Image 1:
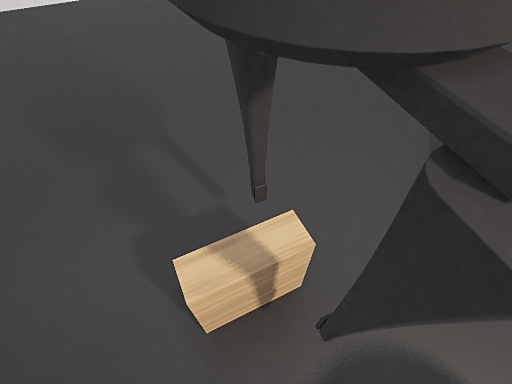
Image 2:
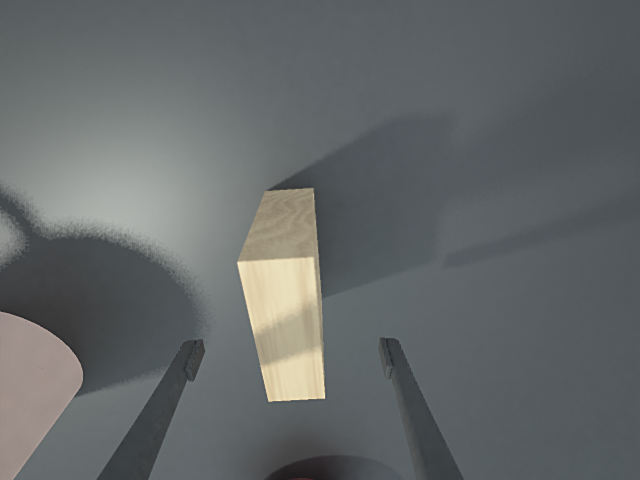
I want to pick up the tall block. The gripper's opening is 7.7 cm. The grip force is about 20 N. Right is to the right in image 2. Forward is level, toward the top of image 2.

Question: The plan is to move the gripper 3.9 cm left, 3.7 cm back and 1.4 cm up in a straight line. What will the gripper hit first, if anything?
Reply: Nothing
